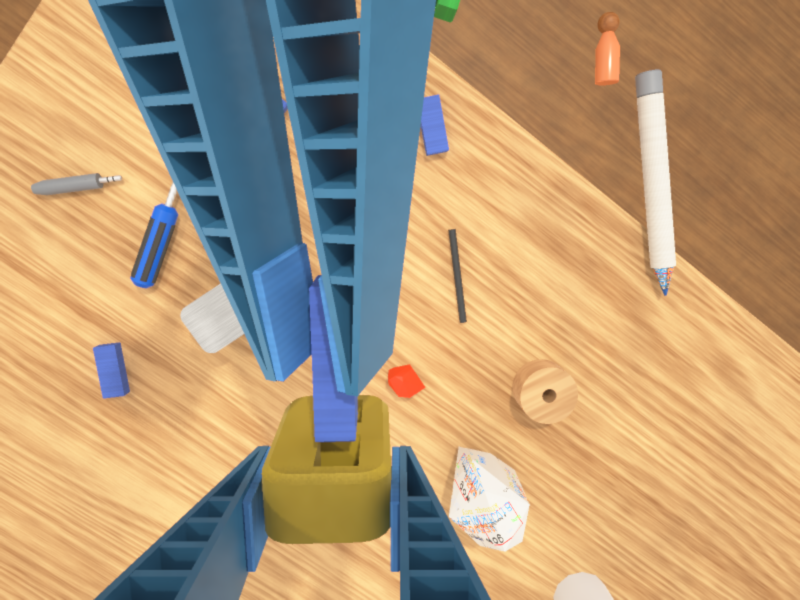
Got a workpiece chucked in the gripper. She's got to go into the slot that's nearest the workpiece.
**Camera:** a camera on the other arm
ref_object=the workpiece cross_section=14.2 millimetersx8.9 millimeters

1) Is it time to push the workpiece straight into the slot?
Yes. It's lined up and straight, so slide it straight in.
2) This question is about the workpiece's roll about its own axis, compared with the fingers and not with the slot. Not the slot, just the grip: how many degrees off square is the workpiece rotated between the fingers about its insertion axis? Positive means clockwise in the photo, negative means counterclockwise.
-27°
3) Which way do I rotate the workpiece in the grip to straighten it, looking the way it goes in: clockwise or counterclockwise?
clockwise
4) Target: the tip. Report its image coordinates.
(337, 428)
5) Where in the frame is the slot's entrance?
(338, 449)
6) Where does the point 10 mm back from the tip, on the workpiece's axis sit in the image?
(336, 387)
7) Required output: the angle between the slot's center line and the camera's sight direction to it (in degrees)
62°
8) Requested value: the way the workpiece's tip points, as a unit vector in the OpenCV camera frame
[0.00, 0.98, 0.22]
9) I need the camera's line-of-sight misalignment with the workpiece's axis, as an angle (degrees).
65°
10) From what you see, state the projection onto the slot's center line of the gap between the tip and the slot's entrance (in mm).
6 mm
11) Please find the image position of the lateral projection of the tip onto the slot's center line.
(337, 427)
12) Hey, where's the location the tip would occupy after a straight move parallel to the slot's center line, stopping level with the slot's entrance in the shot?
(338, 450)
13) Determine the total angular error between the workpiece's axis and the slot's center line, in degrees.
0°
